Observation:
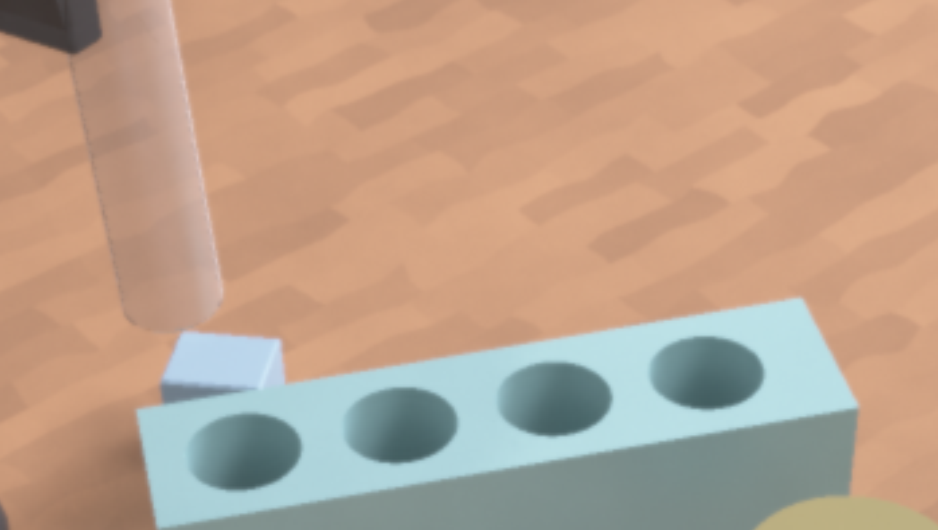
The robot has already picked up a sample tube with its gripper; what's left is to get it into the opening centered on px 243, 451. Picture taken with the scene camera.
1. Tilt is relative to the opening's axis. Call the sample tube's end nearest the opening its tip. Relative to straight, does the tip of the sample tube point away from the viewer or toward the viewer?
toward
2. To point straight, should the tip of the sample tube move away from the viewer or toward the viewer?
away
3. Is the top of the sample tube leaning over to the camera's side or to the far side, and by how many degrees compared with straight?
To the far side, 2.3 degrees.
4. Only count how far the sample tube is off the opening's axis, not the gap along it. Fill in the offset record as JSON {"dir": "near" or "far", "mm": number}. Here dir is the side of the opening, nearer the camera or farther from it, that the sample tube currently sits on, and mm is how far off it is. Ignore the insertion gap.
{"dir": "far", "mm": 8.4}
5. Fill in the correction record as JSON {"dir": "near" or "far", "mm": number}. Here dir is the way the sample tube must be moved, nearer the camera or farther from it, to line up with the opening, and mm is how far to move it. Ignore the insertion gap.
{"dir": "near", "mm": 8.4}
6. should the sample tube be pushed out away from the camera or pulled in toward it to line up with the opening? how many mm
pulled in toward the camera, 8.4 mm
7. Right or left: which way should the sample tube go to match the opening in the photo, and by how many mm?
Right, 8.6 mm
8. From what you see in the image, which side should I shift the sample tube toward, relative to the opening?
The right
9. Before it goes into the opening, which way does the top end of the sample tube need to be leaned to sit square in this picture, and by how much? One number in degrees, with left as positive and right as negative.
-2.1°
